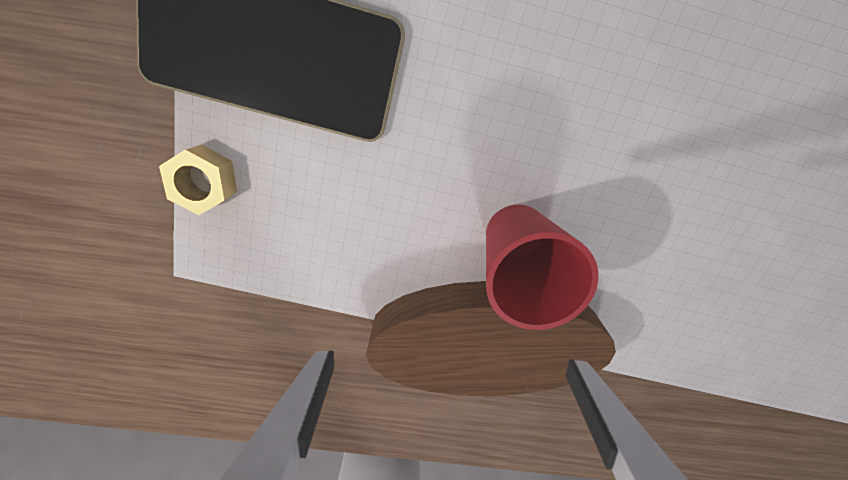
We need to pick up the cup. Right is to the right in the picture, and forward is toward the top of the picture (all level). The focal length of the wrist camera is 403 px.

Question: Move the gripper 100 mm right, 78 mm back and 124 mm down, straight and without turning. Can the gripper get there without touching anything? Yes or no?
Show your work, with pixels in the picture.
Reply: Path of the gripper's tip: (450, 362) to (586, 332)
Height above the table: 174 mm to 50 mm
Nothing is in the way.
Answer: Yes

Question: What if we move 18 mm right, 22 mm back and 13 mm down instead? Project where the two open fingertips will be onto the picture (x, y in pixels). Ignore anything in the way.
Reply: (394, 384) and (595, 392)

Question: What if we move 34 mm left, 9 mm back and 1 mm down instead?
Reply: (237, 376) and (461, 384)

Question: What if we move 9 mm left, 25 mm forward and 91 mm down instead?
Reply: (350, 199) and (498, 205)

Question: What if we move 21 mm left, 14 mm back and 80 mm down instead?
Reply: (330, 277) and (475, 283)
